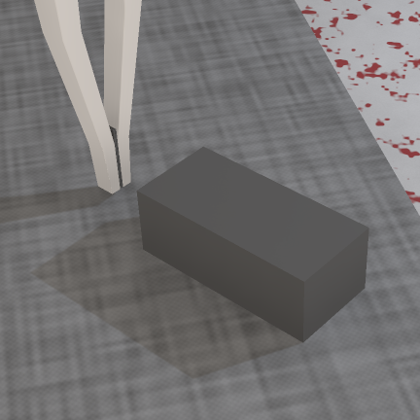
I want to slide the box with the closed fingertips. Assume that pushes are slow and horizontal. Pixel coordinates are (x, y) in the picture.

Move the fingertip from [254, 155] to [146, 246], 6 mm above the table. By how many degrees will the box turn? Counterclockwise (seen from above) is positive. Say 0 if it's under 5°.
45
